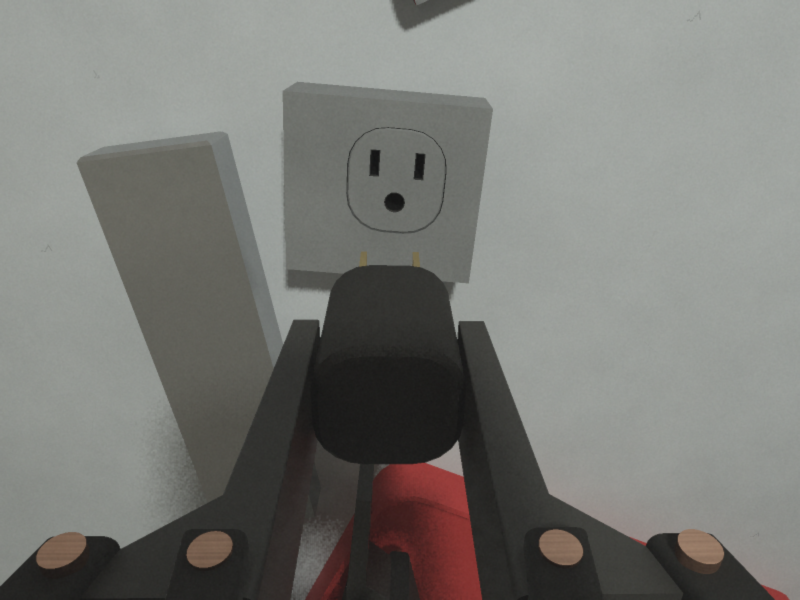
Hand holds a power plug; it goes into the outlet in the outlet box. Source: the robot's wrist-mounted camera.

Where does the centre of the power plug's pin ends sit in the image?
[389, 281]
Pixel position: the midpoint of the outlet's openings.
[395, 182]
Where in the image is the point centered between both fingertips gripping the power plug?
[388, 364]
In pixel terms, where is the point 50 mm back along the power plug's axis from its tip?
[388, 402]
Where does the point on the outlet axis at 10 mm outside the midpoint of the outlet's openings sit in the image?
[394, 192]
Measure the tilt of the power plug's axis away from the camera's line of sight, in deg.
25°
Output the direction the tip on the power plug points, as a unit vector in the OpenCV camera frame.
[-0.03, -0.45, 0.89]
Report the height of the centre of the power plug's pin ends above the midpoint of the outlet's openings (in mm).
30 mm
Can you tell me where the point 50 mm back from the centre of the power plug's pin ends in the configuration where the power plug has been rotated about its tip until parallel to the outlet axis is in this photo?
[376, 401]
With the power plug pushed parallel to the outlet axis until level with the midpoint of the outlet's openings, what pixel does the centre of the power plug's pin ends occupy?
[394, 238]
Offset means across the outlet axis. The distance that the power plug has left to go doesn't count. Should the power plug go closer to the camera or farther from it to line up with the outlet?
Closer
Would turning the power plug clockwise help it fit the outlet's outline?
Yes.
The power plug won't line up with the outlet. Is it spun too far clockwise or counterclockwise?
It's spun 3° too far counterclockwise.
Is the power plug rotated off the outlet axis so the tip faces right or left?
Left
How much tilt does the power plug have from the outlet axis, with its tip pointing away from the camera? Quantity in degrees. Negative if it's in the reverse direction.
0
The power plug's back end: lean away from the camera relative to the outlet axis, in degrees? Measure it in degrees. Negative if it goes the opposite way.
0
